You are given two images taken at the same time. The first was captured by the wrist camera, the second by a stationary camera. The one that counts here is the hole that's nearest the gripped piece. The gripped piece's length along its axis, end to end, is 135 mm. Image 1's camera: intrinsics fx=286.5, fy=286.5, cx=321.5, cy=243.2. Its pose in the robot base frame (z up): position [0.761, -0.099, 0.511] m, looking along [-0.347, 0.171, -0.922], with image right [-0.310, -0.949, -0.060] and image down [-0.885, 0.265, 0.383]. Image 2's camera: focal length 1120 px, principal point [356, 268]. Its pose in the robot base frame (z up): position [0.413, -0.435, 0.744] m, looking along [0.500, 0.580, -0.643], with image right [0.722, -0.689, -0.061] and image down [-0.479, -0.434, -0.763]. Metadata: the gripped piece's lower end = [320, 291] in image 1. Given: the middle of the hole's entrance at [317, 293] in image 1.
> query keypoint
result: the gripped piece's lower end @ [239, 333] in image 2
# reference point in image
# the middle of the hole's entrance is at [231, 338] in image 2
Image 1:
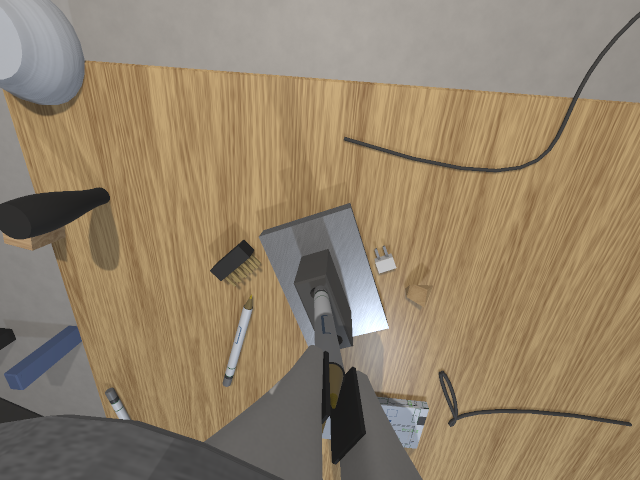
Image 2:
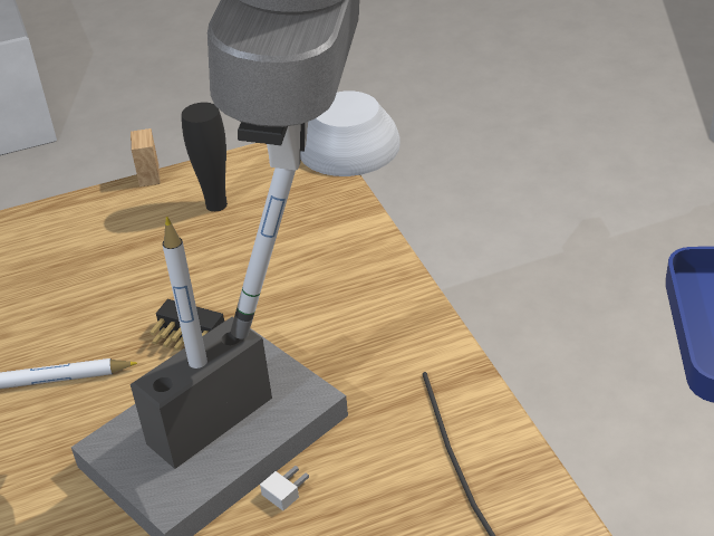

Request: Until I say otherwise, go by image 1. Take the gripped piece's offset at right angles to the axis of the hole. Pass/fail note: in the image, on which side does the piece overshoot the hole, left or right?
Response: Right
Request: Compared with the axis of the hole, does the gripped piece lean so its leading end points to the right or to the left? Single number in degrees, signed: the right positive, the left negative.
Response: -3
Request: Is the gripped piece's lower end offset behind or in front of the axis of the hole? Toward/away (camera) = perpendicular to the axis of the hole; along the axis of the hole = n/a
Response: In front
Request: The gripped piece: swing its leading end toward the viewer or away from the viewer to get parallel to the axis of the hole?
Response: Toward
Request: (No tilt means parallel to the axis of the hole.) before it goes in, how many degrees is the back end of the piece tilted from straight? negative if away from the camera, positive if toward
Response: +19°
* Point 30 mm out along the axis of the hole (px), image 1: [313, 317]
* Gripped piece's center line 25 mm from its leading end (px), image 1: [321, 300]
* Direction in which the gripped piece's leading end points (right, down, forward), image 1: [-0.03, -0.07, 1.00]
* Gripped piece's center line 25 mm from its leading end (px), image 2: [248, 299]
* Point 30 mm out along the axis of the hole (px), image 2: [223, 297]
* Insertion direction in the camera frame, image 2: [0.06, 0.76, 0.64]
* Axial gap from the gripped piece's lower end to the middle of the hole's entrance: 4.0 mm
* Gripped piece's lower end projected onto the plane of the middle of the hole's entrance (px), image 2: [240, 339]
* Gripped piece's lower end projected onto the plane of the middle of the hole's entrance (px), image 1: [321, 288]
